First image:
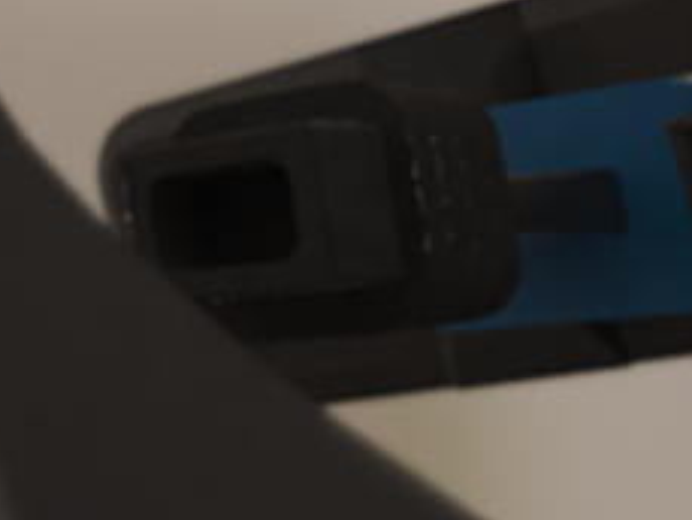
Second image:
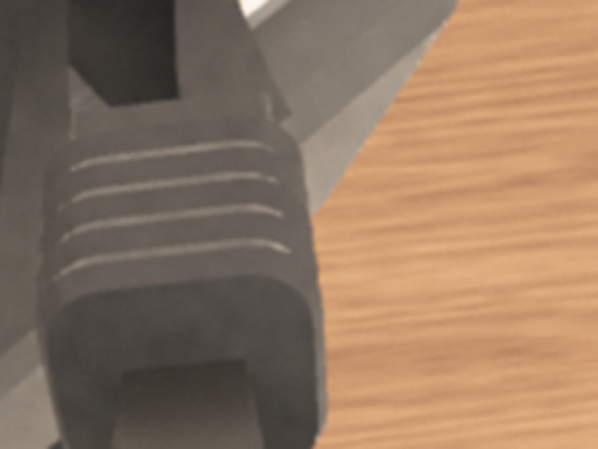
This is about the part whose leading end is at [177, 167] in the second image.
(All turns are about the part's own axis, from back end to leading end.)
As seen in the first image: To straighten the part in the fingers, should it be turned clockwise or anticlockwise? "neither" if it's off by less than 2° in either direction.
Anticlockwise
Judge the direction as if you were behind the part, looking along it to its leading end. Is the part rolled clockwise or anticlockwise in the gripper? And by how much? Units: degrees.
5° anticlockwise
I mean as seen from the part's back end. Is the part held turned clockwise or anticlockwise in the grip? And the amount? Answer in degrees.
5° anticlockwise
